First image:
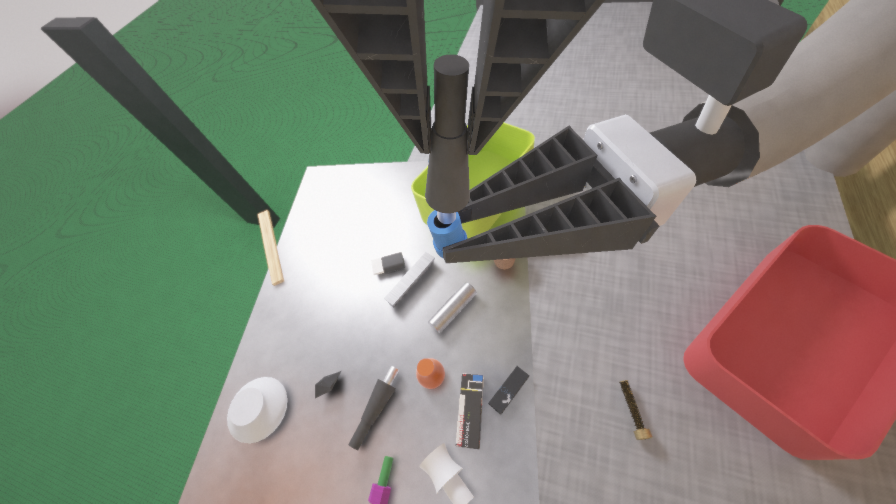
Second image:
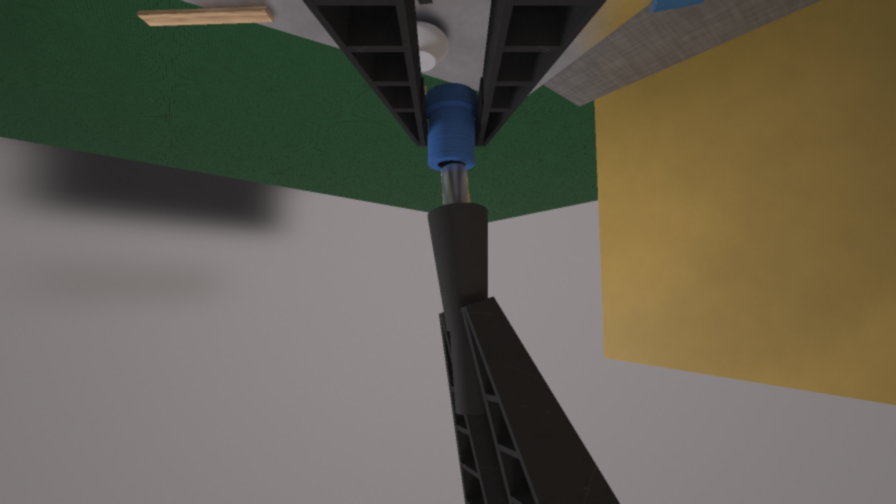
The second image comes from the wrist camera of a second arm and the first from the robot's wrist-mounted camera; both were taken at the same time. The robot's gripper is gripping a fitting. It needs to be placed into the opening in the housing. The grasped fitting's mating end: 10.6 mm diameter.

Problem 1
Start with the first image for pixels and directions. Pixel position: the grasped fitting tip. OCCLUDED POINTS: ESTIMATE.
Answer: (446, 216)
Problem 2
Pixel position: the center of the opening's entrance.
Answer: (443, 220)
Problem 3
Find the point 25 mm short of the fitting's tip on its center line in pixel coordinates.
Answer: (447, 188)
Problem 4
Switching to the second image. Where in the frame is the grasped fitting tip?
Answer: (453, 169)
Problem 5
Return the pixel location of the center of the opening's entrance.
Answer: (451, 164)
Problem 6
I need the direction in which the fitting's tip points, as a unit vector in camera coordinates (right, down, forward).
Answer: [-0.07, -0.97, 0.25]
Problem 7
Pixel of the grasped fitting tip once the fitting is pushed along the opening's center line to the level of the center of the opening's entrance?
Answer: (453, 162)
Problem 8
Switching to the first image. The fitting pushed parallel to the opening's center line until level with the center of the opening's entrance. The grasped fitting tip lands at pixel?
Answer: (447, 219)
